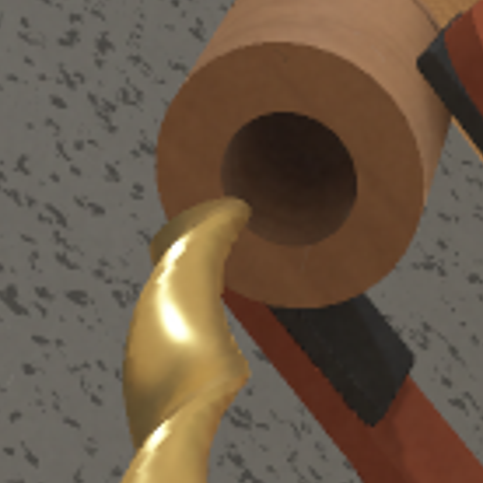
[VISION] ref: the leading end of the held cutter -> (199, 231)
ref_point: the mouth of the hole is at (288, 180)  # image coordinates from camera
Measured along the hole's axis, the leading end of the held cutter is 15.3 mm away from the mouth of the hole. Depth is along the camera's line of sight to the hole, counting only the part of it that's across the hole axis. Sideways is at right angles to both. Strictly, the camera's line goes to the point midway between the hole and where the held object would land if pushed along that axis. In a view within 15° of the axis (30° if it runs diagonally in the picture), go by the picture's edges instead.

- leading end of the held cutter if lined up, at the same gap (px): (253, 257)
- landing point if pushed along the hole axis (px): (239, 155)

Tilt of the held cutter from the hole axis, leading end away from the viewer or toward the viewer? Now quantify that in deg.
3° toward

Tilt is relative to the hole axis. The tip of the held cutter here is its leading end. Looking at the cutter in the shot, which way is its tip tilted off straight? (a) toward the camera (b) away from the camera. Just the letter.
a

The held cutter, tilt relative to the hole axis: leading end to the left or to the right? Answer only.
left

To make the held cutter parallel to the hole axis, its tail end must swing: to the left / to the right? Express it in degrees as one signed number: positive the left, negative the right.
11
